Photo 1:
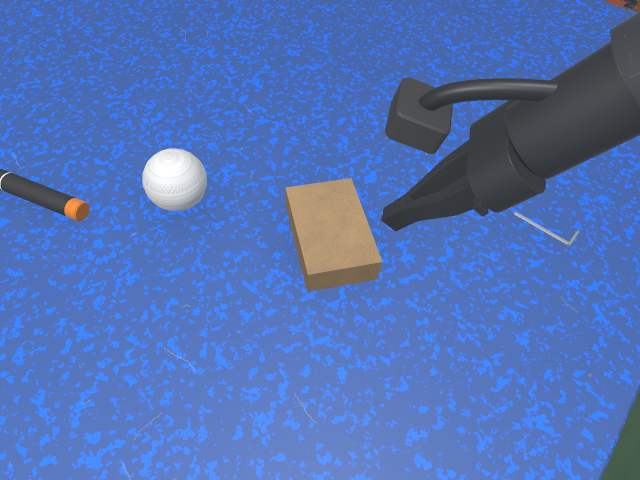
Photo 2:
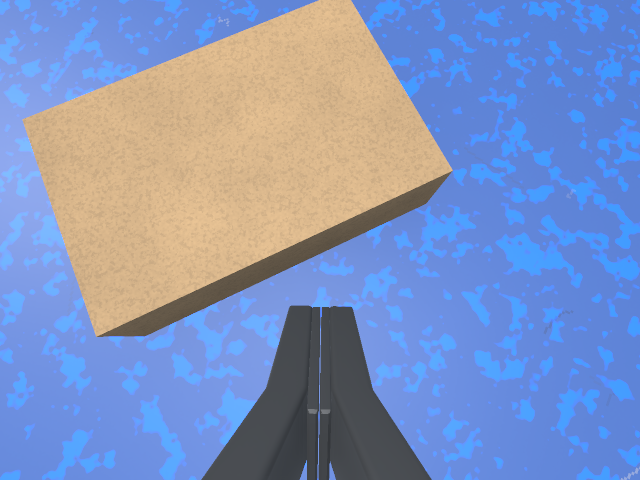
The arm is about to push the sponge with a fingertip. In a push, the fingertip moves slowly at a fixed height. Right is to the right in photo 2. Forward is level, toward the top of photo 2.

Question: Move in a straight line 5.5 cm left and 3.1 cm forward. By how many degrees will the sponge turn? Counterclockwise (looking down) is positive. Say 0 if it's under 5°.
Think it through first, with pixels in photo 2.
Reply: The push goes from [320, 338] to [119, 222].
In photo 2, it goes mostly left.
The center of mass is at [243, 165]. Projected to the push's height, it's at [239, 156].
The push's line passes below the center of mass.
Pushing left, below the center of mass, turns it clockwise.
Answer: -32

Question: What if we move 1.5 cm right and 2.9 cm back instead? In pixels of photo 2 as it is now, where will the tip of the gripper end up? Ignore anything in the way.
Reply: [382, 462]

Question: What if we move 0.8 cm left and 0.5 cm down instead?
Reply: [291, 338]
